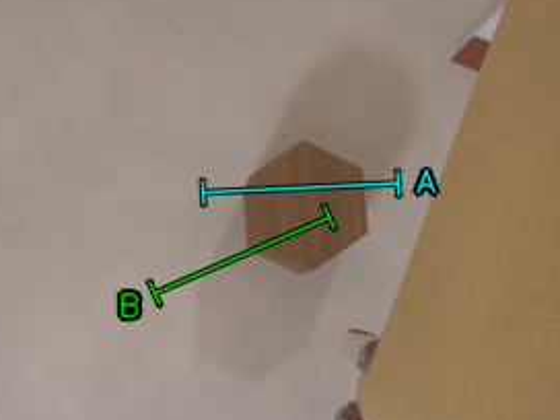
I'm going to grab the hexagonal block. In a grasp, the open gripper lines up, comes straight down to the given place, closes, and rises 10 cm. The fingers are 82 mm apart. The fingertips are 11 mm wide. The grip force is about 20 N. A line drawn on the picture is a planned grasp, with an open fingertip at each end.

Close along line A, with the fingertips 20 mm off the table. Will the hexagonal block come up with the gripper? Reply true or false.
true
